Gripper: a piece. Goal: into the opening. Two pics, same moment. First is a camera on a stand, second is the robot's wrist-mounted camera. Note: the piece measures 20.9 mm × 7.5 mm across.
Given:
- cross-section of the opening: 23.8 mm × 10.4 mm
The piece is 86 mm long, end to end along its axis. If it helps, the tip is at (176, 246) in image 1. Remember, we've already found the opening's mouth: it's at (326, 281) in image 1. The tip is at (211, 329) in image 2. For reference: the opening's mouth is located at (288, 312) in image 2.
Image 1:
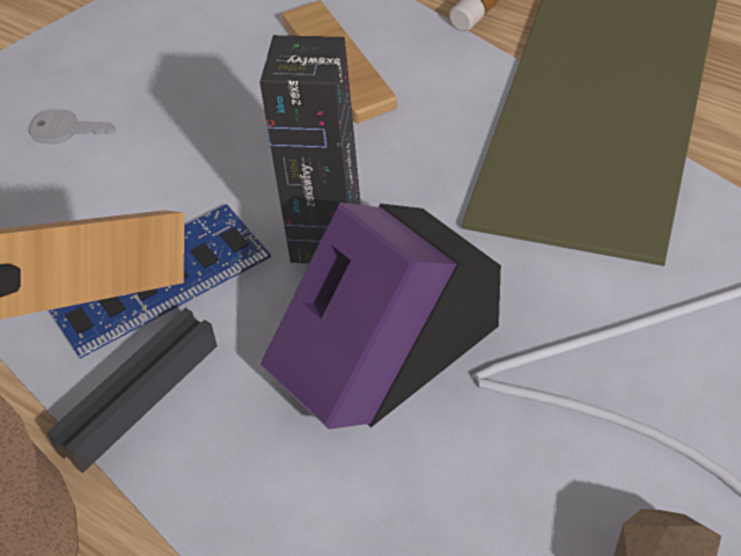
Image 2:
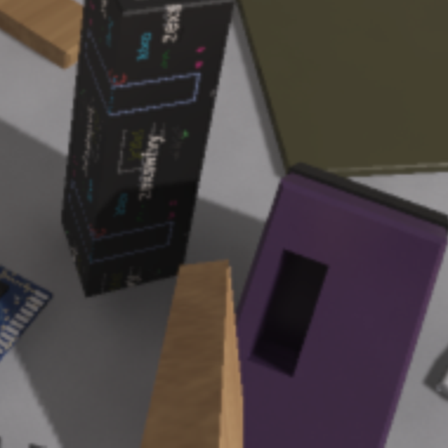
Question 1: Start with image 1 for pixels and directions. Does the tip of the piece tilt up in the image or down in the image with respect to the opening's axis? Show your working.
Tip at (176, 246)
50 mm back along its center line: (52, 265)
If it were straight, that would be at (35, 238)
The difference has a component of 26.2 px down in the image
At about 3.84 px/mm, that's 26.2 / 3.84 = 6.8 mm
Its back end leans asin(6.8 / 50) = 8° that way, so its tip points up in the image
Answer: Up
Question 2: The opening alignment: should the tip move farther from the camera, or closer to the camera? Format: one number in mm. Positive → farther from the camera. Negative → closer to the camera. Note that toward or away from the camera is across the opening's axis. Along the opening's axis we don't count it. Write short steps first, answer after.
Tip at (176, 246), opening at (326, 281)
Gap along the axis ≈ 67.3 mm
Pushed straight in, it lands at (321, 253)
Its miss has a component of 5.8 px farther from the camera
Scale that way ≈ 2.26 px/mm
Offset = 5.8 / 2.26 = 2.6 mm
Answer: -2.6
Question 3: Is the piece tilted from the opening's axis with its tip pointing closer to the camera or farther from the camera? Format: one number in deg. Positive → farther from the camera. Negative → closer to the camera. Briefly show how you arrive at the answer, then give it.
If it were straight, the piece would be seen about 47° from end-on
It's seen about 40° from end-on
Its back end leans 47 - 40 = 7° closer to the camera, so its tip points farther from the camera
Answer: 7
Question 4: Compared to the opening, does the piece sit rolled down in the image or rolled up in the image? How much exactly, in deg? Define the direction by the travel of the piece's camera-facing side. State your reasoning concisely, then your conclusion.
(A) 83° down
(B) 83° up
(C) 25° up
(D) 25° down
Across its tip, its midline runs from (175, 276) to (176, 215)
Matched to the opening, that would run from (165, 272) to (187, 219)
So it's rolled about 25° up in the image
Answer: C
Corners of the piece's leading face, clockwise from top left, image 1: (170, 214), (183, 215), (182, 277), (169, 275)
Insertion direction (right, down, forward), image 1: [0.60, 0.02, 0.80]
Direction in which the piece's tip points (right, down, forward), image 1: [0.50, -0.12, 0.86]
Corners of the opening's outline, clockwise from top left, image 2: (283, 248), (329, 265), (292, 377), (246, 359)
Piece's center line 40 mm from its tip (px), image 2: (202, 431)
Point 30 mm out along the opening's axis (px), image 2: (269, 341)
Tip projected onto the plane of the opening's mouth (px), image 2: (267, 268)
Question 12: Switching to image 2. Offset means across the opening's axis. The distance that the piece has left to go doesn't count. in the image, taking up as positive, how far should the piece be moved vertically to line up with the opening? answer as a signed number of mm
-8.8 mm
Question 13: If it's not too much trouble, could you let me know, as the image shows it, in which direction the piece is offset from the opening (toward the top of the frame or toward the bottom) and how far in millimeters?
Toward the top of the frame, 8.8 mm
